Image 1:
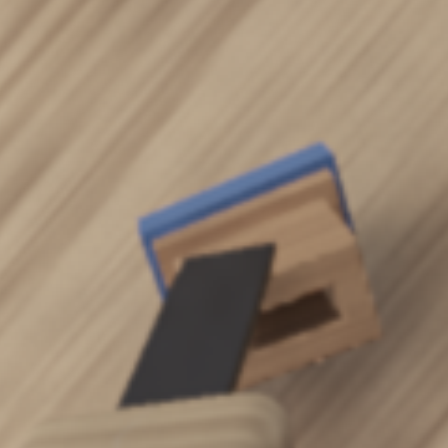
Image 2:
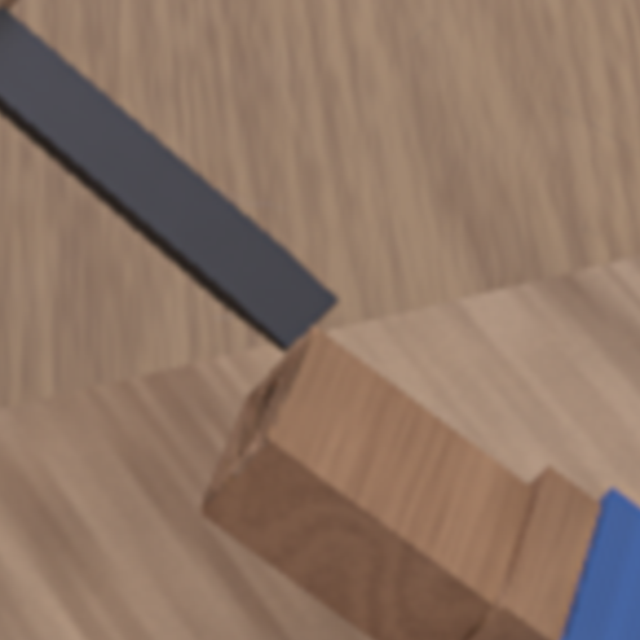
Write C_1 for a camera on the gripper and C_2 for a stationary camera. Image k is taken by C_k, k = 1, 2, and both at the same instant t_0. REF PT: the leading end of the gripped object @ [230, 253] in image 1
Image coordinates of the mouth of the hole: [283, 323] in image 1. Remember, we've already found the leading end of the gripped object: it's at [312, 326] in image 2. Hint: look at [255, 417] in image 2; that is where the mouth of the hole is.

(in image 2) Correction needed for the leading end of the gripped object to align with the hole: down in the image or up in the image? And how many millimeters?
Down, 10.2 mm
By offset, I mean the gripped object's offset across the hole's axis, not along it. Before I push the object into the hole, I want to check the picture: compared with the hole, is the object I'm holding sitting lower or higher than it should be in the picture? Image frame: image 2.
higher
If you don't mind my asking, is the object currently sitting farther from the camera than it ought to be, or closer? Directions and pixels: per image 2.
closer
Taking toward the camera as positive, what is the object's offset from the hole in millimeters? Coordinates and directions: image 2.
2.9 mm
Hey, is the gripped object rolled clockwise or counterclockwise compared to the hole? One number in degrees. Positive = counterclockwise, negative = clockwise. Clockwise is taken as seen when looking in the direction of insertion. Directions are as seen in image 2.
-9
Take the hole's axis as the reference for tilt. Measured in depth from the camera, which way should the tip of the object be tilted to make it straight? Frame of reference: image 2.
Away from the camera
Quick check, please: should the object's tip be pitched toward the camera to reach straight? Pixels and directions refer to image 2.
No
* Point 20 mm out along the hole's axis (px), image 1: [307, 372]
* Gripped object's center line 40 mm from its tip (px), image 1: [167, 422]
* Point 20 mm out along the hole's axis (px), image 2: [92, 296]
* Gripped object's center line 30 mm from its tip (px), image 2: [80, 127]
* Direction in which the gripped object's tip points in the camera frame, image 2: [0.76, 0.64, -0.10]
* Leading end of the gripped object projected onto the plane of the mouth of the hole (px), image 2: [323, 335]
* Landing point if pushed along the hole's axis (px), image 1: [229, 250]
